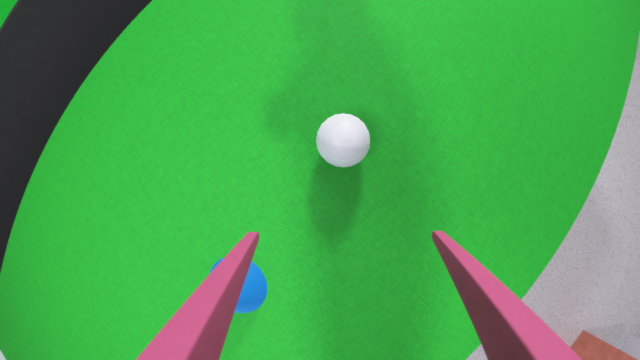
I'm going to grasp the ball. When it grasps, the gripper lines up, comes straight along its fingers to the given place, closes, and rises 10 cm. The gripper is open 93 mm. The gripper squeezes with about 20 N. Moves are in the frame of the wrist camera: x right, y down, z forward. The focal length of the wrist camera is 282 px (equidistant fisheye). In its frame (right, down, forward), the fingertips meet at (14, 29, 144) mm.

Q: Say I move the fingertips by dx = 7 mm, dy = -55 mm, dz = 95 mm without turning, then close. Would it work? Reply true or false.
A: false
